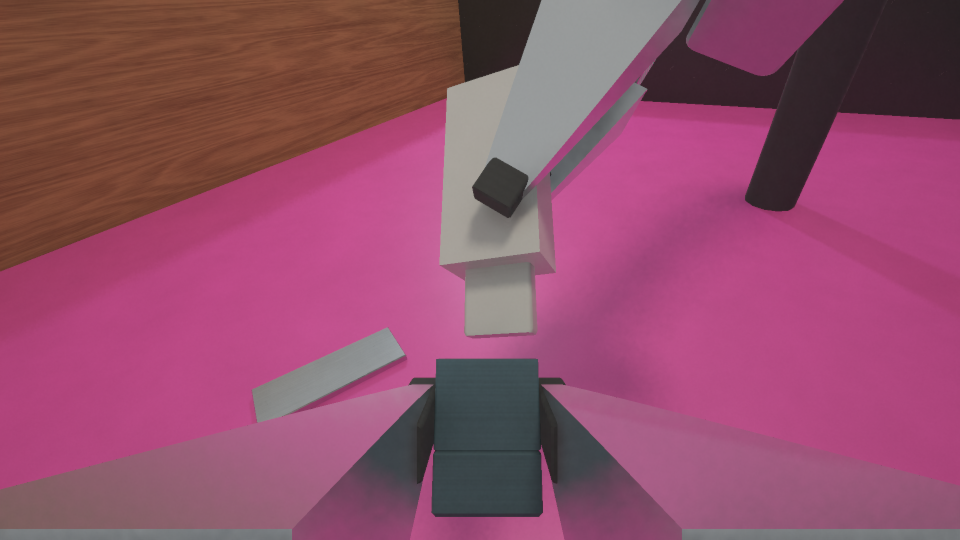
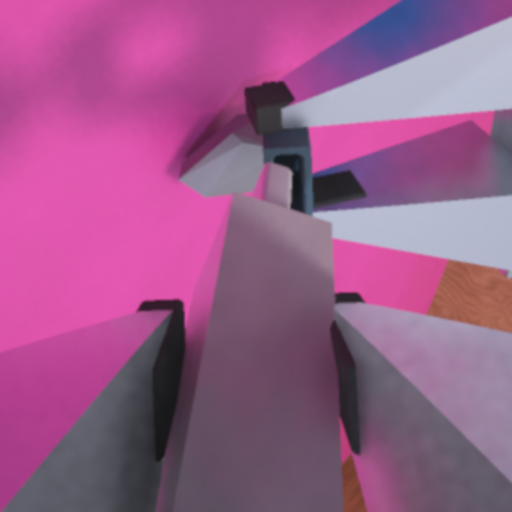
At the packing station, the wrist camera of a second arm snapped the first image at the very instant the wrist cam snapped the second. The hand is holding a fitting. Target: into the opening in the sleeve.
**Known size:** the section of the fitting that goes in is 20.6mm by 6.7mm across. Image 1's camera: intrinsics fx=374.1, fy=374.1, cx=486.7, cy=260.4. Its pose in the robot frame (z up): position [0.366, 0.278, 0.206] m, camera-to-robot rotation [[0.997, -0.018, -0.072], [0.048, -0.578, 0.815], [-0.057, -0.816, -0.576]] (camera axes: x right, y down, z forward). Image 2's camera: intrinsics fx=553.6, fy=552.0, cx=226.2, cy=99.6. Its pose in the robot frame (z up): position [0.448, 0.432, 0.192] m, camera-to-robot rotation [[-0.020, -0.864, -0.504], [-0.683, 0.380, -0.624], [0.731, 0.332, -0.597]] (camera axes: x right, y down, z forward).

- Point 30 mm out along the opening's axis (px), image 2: (296, 284)
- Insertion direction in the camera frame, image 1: [0.00, 0.97, -0.25]
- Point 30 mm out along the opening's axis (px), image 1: (487, 249)

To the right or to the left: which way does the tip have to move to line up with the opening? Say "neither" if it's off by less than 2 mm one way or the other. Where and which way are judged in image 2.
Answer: Right

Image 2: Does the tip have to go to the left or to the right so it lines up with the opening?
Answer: Right
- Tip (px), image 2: (265, 195)
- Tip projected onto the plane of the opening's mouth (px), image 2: (265, 178)

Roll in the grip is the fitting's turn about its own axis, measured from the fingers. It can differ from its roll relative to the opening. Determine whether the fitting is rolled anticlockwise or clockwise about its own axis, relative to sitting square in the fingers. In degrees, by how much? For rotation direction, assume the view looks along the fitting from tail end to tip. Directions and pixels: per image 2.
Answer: Clockwise, 20°
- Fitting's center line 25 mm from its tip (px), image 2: (256, 277)

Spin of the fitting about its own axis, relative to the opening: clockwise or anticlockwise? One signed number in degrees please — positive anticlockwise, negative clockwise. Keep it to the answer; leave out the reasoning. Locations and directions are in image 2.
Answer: -22
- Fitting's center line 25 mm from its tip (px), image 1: (499, 252)
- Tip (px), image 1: (500, 335)
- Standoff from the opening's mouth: 0.63 cm
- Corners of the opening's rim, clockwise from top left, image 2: (272, 156), (302, 154), (304, 220), (276, 221)

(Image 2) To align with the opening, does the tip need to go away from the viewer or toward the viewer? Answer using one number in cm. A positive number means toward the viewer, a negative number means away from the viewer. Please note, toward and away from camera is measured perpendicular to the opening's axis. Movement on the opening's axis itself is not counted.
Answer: -0.37
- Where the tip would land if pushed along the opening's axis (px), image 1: (500, 358)
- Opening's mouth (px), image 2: (289, 189)
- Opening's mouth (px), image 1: (487, 358)

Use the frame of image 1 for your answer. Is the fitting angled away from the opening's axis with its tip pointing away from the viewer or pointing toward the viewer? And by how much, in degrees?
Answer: Toward, 5°

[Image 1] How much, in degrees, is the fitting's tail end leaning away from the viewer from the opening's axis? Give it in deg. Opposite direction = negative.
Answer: 5
